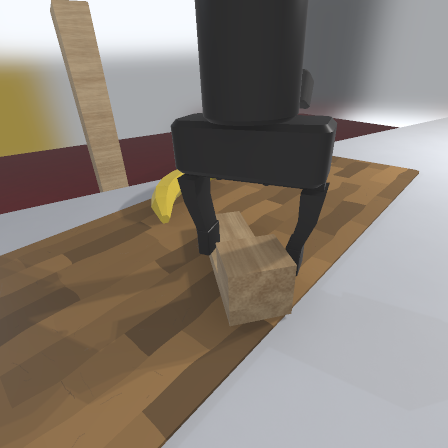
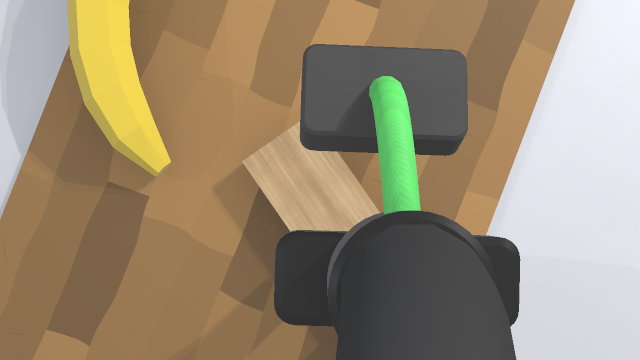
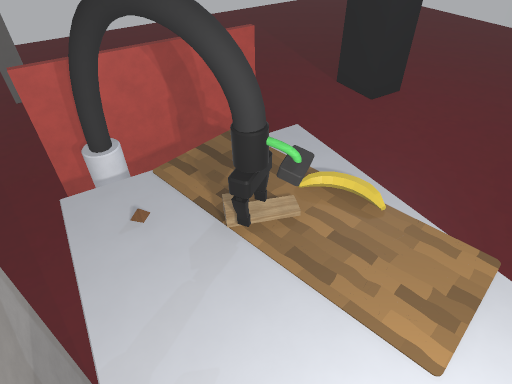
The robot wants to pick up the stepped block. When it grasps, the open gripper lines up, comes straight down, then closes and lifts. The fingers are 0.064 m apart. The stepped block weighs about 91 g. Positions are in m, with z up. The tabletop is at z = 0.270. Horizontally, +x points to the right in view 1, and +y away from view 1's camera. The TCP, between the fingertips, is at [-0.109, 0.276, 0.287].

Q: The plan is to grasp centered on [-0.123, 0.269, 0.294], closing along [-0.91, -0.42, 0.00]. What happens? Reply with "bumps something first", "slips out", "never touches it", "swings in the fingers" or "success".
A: slips out
